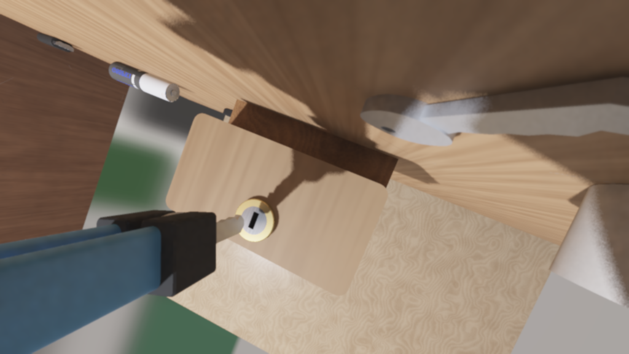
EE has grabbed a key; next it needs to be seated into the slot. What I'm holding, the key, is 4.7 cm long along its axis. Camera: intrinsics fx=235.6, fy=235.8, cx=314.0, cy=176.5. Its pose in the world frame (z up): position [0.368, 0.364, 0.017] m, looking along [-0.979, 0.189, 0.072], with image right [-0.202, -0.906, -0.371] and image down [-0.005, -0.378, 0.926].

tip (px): (241, 222)
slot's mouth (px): (253, 220)
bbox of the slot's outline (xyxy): [247, 211, 259, 229]
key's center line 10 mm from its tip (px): (229, 226)
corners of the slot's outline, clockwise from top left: (254, 211), (259, 213), (253, 229), (247, 227)
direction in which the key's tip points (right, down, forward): [0.23, -0.01, 0.97]
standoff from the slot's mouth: 8.5 mm
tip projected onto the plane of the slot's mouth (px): (250, 219)
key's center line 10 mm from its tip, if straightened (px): (229, 226)
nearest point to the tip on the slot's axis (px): (244, 223)
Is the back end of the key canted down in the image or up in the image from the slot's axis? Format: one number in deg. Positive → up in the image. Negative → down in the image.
-1
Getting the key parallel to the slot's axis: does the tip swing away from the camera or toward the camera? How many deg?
1° away
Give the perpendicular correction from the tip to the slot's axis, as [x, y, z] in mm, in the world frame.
[0.0, -1.7, -0.1]
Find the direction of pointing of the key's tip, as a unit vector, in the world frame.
[-1.00, -0.02, -0.02]
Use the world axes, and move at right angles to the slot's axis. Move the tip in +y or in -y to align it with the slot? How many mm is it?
1.7 mm -y
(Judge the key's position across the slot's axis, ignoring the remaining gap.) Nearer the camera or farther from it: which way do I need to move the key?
Nearer the camera.
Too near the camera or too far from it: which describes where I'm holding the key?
Too far from it.
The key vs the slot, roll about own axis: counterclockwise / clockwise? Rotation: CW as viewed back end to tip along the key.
counterclockwise
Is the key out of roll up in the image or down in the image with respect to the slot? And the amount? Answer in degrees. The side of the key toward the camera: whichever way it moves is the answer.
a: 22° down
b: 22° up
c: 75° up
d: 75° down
b
